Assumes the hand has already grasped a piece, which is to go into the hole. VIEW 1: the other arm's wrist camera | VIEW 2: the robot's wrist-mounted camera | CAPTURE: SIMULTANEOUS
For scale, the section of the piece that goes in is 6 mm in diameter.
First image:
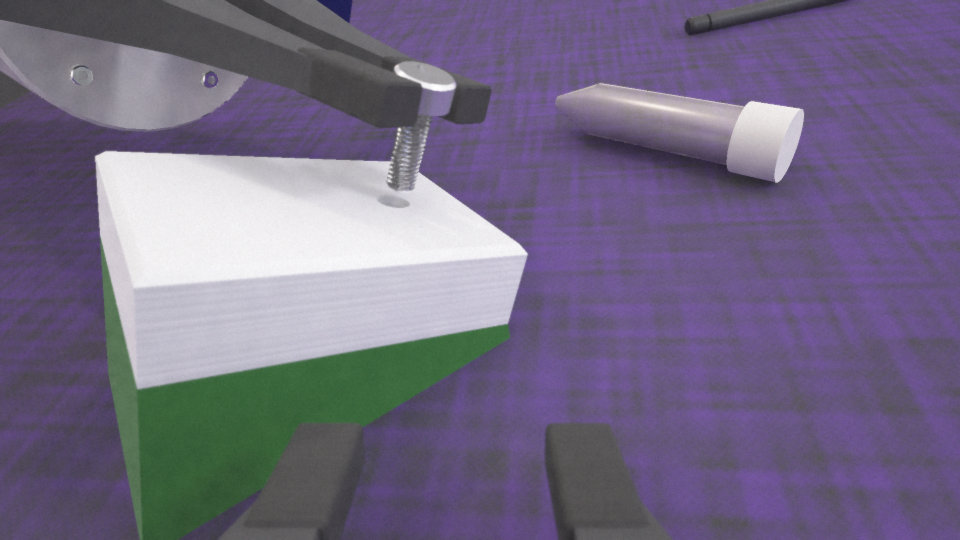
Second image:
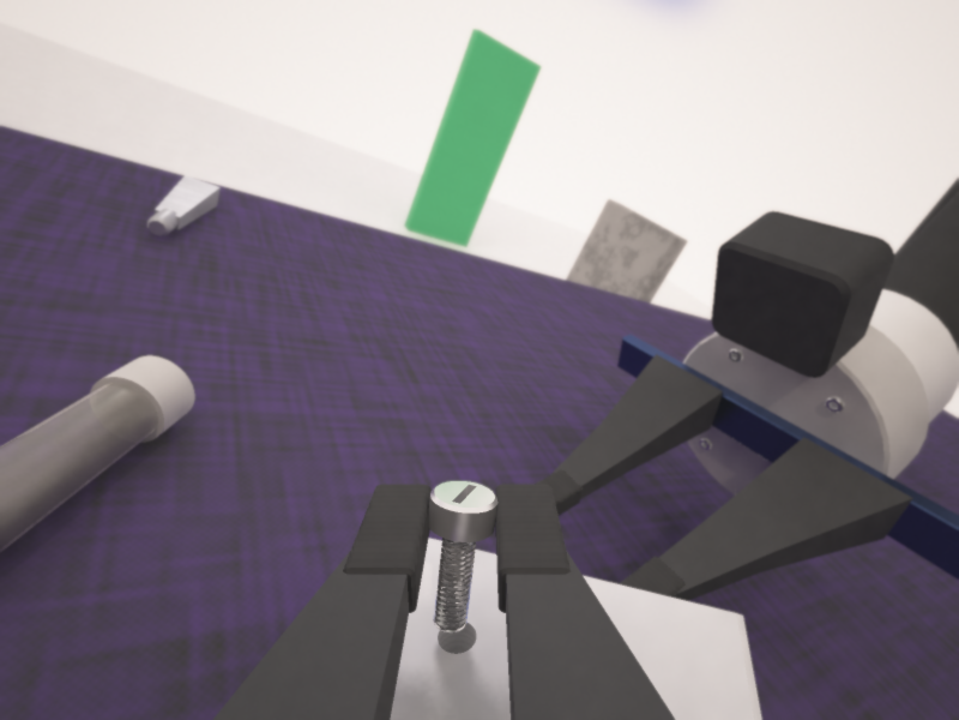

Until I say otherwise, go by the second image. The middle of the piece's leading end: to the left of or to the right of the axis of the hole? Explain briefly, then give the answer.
Tip at x=449, y=621, hole at x=457, y=636
Gap along the axis ≈ 3.3 mm
Pushed straight in, it lands at x=450, y=636
Its miss has a component of 6.9 px to the left
Scale that way ≈ 5.7 px/mm
Offset = 6.9 / 5.7 = 1.2 mm
Answer: Left
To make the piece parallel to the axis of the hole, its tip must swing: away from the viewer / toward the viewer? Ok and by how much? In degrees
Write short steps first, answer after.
If it were straight, the piece would be seen about 44° from end-on
It's seen about 53° from end-on
Its back end leans 53 - 44 = 9° away from the viewer, so its tip points toward the viewer
Answer: Away, 9 degrees
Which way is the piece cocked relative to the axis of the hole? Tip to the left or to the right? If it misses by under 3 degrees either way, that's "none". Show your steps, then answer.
Tip at x=449, y=621
20 mm back along its center line: x=462, y=514
If it were straight, that would be at x=447, y=524
The difference has a component of 15.7 px to the right
At about 6.08 px/mm, that's 15.7 / 6.08 = 2.6 mm
Its back end leans asin(2.6 / 20) = 7° that way, so its tip points to the left
Answer: Left
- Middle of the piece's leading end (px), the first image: x=400, y=185
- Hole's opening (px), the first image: x=393, y=201
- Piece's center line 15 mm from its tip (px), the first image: x=416, y=117
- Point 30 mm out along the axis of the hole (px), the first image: x=419, y=47
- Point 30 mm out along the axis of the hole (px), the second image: x=453, y=488
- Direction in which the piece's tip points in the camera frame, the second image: [-0.12, 0.98, 0.14]
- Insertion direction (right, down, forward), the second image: [0.00, 0.95, 0.30]
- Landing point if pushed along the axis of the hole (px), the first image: x=397, y=200
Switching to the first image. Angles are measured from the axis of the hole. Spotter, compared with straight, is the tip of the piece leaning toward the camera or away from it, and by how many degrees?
Away from the camera, 11°
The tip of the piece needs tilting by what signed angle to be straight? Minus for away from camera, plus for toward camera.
+11°
